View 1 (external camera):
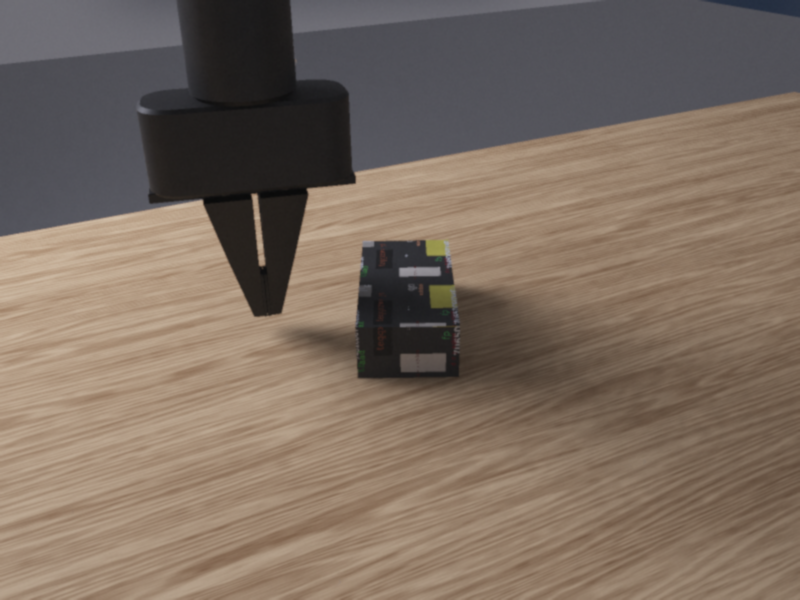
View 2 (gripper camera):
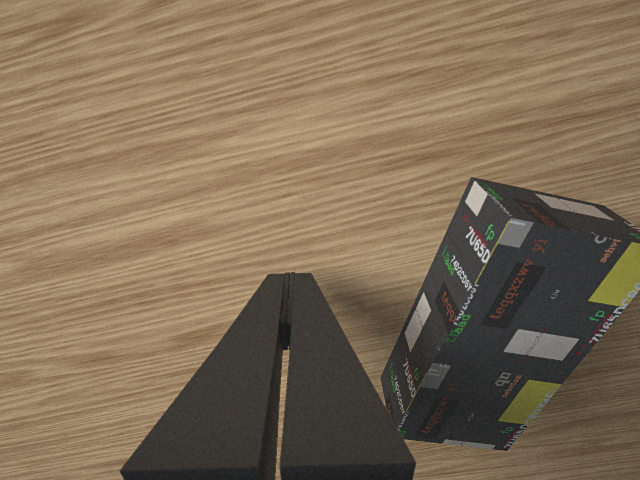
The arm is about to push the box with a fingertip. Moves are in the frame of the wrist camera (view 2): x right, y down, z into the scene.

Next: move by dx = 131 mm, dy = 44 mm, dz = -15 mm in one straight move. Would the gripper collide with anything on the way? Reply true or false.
true

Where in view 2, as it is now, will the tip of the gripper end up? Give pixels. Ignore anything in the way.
[638, 407]

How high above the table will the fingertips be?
50 mm

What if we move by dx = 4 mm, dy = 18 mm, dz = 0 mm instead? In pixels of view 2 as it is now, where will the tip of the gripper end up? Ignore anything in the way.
[300, 328]

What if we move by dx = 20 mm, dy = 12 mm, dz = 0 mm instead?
[340, 315]
